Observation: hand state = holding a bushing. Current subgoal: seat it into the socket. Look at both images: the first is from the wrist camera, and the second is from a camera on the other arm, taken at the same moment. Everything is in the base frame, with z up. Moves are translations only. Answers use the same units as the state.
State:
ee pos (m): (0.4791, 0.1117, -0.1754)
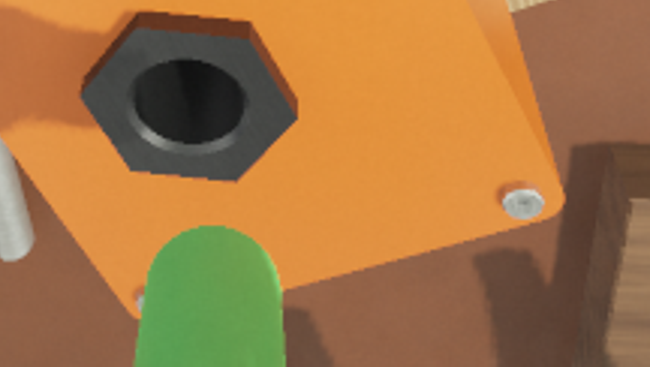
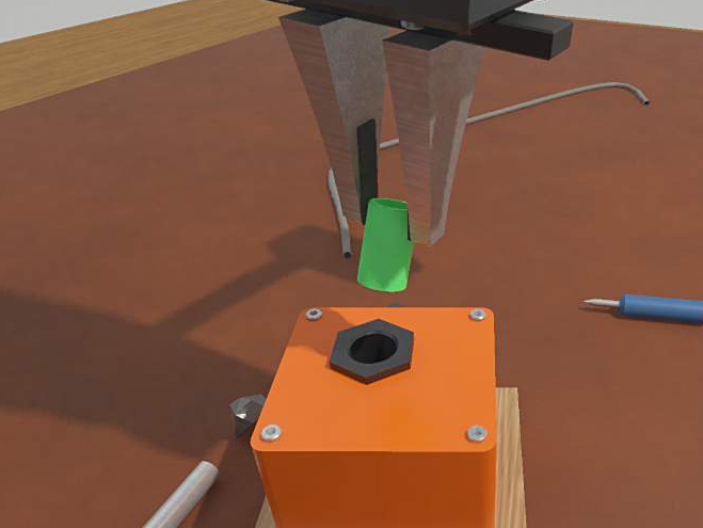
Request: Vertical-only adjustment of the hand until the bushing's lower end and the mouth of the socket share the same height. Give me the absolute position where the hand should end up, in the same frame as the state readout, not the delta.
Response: (0.4791, 0.1117, -0.2007)
